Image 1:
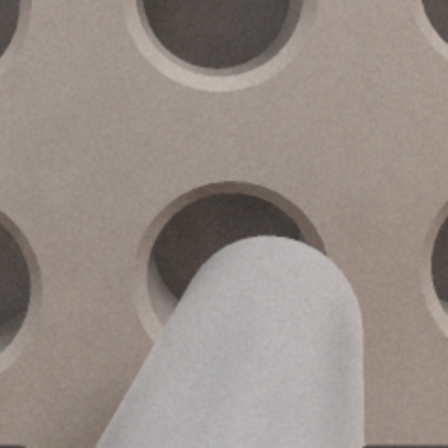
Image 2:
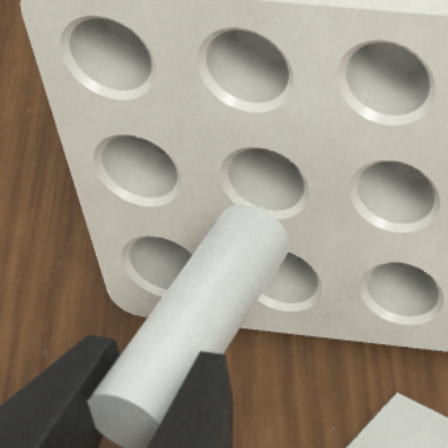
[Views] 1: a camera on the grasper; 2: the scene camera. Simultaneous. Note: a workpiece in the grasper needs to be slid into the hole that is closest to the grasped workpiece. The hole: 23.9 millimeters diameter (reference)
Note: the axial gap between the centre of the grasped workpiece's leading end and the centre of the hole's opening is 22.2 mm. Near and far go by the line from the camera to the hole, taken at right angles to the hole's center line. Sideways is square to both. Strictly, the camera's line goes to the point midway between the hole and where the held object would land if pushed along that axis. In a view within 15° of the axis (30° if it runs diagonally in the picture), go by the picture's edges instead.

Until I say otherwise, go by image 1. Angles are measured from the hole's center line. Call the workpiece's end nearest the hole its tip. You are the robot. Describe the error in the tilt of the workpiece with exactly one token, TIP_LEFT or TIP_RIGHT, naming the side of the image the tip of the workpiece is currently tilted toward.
TIP_RIGHT
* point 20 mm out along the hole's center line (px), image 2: [244, 226]
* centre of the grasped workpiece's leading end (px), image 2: [255, 233]
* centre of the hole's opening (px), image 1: [231, 280]
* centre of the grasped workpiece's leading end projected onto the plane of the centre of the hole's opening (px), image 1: [259, 280]
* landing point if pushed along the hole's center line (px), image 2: [276, 185]
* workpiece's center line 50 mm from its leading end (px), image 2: [172, 355]
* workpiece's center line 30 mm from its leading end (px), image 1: [244, 427]
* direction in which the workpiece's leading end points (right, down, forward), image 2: [0.30, -0.68, 0.67]
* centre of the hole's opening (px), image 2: [264, 184]
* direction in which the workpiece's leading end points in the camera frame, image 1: [0.15, -0.01, 0.99]
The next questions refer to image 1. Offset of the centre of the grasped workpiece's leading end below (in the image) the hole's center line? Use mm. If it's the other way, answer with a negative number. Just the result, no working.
0
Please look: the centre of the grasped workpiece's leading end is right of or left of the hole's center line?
right
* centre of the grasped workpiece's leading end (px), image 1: [270, 326]
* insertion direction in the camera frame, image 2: [0.15, -0.69, 0.71]
